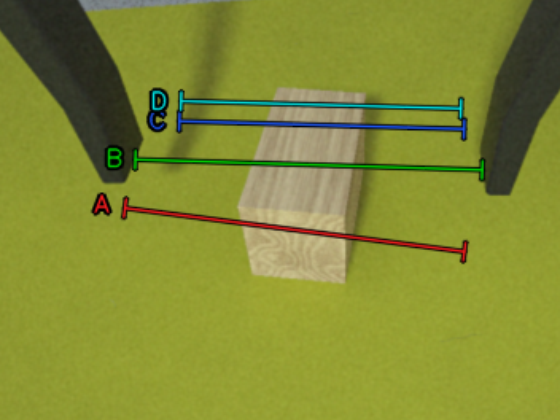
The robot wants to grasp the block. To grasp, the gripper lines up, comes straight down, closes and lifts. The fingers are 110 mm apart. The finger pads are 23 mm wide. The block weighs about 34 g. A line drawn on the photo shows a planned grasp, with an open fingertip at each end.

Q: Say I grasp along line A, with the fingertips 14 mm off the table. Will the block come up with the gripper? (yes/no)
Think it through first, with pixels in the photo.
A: Open fingertips: [125, 208] and [464, 251]
Way in: clear.
The fingers overlap it by 17 mm from their tips.
Width at the pads: 30 mm
Once gripped, the pads press on it head-on.
Weight: about 34 g
Center of mass: [310, 181], 22 mm horizontally from the middle of where it's gripped
The pads can hold that.
Answer: yes
